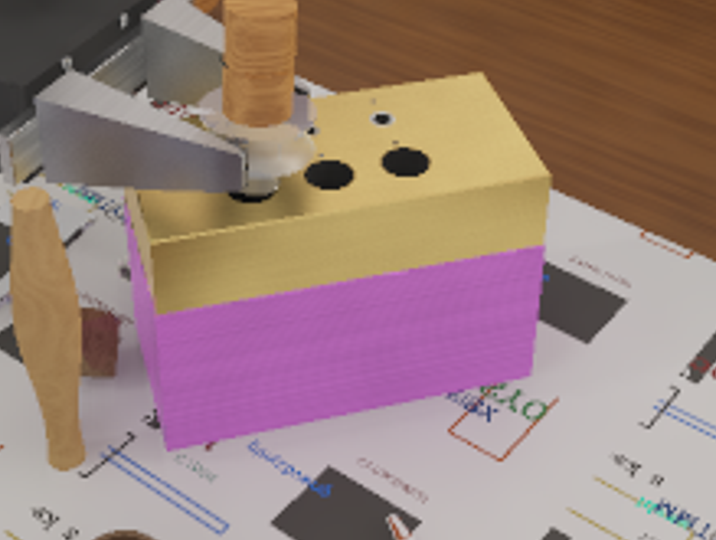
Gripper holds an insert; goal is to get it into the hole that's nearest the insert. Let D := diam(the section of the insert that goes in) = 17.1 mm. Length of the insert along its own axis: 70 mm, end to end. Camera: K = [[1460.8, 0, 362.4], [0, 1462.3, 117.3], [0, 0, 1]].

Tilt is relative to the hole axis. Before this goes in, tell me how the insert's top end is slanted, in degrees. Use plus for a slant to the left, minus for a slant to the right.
-3°

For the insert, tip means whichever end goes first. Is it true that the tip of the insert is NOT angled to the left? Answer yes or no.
no

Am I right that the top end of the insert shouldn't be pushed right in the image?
Yes

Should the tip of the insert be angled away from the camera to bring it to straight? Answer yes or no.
yes

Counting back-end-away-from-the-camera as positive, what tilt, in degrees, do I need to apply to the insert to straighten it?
-5 degrees

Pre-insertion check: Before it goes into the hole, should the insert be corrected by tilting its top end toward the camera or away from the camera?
Its top end should be tilted 5° toward the camera.
